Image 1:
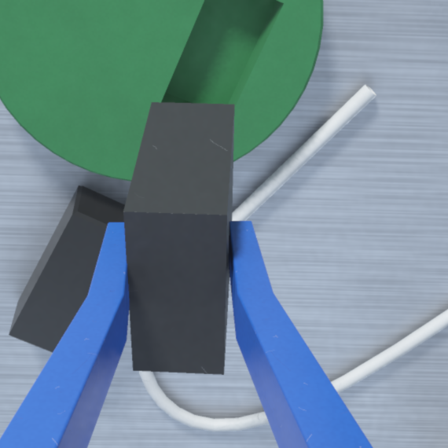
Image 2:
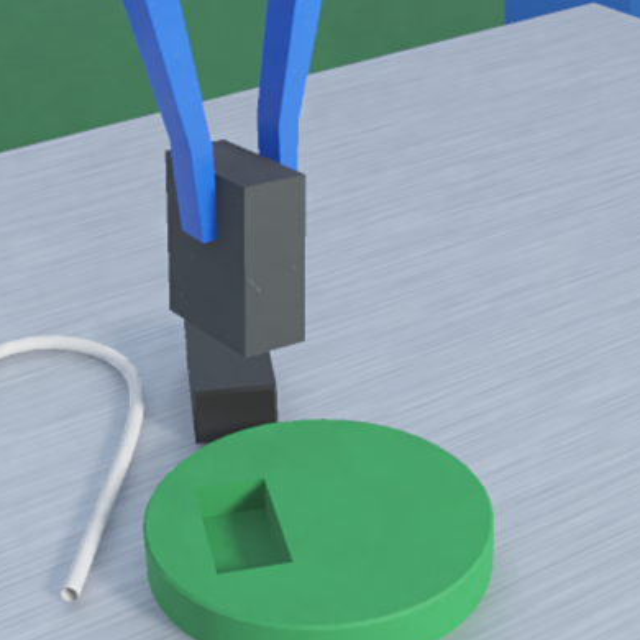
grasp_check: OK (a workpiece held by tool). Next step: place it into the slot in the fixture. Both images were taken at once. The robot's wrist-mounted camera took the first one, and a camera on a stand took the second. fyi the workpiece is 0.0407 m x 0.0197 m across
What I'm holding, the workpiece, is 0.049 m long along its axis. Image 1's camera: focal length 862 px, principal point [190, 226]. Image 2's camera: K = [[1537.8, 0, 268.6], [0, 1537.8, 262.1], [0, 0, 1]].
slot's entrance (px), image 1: [220, 55]
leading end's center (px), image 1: [193, 177]
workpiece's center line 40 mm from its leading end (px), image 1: [180, 272]
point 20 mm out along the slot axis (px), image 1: [223, 78]
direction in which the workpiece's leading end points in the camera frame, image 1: [0.07, -0.55, 0.83]
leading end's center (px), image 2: [235, 325]
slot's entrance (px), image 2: [241, 523]
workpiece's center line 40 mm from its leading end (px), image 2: [234, 192]
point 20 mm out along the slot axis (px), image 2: [238, 467]
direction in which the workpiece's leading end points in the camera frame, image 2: [0.00, 0.93, 0.36]
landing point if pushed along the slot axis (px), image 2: [245, 493]
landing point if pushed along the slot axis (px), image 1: [189, 93]
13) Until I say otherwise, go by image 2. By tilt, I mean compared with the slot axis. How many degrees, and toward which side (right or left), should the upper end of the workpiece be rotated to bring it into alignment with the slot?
2° to the left
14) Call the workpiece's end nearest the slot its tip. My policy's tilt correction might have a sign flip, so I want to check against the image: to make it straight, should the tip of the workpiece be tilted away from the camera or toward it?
The tip should be tilted away from the camera.
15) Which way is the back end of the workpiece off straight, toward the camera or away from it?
Away from the camera, by 6°.
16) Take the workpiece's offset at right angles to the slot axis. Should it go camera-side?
Yes.
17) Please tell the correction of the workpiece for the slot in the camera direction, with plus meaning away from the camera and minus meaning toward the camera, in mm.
-15.2 mm
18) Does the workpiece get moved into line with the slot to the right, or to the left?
left
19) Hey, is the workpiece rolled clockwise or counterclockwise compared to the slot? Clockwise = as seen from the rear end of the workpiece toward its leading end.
counterclockwise
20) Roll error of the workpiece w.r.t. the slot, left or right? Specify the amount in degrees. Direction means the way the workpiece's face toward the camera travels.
right, 23°
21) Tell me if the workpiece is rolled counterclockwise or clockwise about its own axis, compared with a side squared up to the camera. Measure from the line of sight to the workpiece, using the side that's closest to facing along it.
counterclockwise
